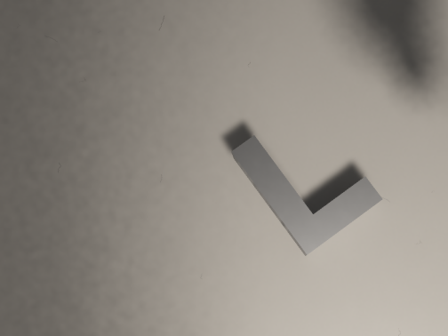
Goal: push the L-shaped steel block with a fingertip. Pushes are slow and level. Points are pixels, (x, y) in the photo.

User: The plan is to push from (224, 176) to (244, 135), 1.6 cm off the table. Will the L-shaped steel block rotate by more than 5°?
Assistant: Yes.
